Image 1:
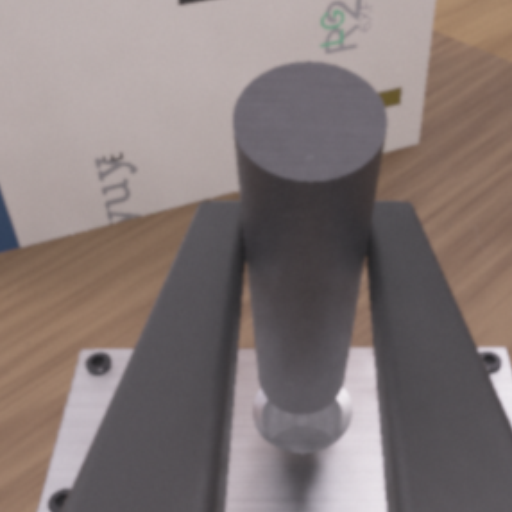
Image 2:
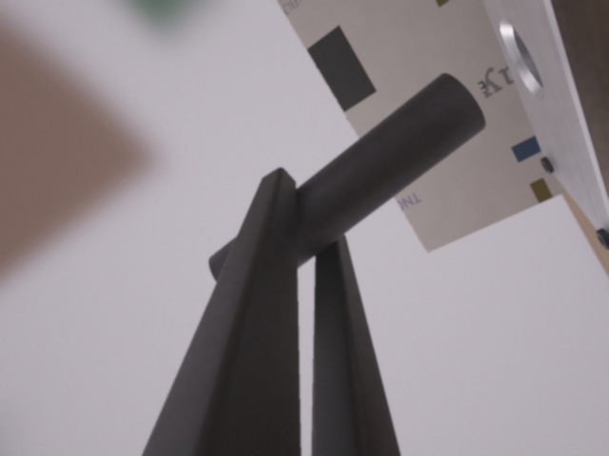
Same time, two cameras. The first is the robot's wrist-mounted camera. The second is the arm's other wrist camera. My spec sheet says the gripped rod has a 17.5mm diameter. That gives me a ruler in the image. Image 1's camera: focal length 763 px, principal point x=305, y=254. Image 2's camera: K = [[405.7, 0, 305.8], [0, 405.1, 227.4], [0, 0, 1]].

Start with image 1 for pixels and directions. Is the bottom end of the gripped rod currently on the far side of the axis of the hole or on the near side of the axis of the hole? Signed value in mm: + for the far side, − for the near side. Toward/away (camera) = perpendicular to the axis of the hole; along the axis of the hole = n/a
-2.3

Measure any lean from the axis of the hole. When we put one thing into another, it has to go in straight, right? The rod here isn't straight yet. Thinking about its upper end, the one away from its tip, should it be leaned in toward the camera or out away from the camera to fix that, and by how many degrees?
Out away from the camera, 17 degrees.

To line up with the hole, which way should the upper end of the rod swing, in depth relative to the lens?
Away from the lens
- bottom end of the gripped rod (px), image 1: x=301, y=372
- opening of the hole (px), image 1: x=302, y=409
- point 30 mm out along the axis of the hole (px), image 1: x=301, y=314
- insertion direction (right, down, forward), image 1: [0.00, 0.74, 0.68]
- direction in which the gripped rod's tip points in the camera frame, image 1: [-0.02, 0.51, 0.86]
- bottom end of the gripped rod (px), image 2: x=461, y=102
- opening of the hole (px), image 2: x=521, y=61
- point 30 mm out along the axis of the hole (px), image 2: x=407, y=127
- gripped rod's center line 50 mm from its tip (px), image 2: x=305, y=222
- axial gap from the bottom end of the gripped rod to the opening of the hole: 15.6 mm
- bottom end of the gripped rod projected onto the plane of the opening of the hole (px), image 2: x=525, y=65
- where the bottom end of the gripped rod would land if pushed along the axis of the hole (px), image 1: x=301, y=418

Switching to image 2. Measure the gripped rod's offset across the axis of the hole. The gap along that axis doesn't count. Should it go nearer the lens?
No

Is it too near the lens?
Yes

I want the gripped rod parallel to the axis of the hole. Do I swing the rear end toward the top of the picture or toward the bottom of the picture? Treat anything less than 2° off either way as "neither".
up

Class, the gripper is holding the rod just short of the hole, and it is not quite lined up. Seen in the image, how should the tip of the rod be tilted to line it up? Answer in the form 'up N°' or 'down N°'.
down 8°
